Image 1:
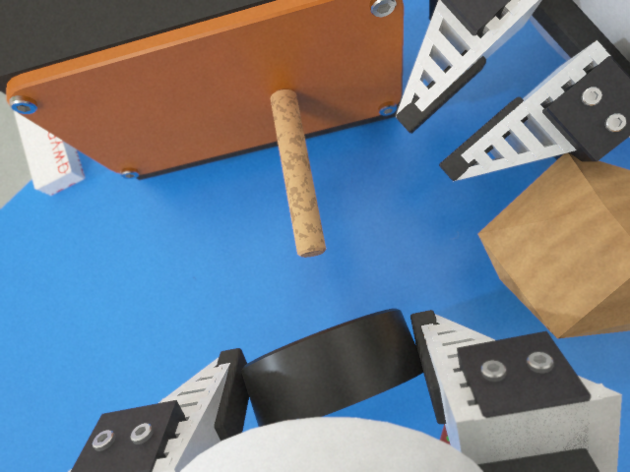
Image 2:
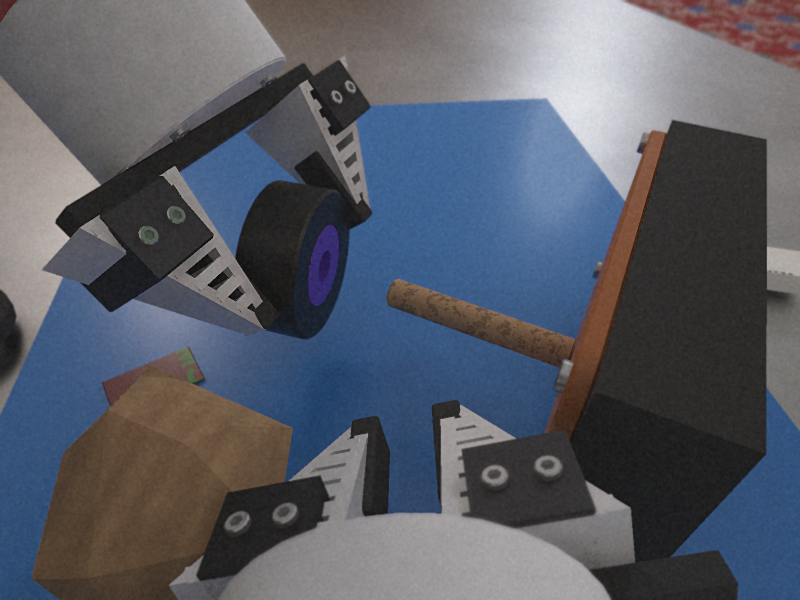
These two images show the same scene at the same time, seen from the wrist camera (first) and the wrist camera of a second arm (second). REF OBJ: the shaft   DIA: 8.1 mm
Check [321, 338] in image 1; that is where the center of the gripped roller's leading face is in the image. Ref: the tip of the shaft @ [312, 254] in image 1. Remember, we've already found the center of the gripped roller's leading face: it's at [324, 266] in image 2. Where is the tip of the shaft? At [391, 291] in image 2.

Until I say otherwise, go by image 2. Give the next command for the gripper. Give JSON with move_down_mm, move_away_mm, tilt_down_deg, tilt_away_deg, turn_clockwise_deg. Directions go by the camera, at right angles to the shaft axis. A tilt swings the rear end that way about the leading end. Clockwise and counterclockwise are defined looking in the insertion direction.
{"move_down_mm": 0.6, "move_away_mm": -2.0, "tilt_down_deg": -7, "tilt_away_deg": 7, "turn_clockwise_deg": 0}
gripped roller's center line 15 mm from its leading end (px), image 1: [341, 394]
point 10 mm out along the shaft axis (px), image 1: [318, 289]
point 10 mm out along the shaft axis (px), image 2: [360, 280]
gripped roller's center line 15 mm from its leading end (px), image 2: [277, 256]
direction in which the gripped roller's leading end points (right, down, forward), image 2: [0.96, 0.21, -0.18]
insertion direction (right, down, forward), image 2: [0.90, 0.32, -0.30]
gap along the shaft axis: 23.0 mm
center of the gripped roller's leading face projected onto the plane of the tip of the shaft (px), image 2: [394, 290]
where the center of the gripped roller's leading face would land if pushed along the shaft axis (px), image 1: [306, 256]
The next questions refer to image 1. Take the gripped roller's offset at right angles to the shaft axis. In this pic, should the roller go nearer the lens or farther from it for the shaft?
Nearer
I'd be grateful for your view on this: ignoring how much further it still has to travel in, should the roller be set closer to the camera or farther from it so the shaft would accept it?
closer
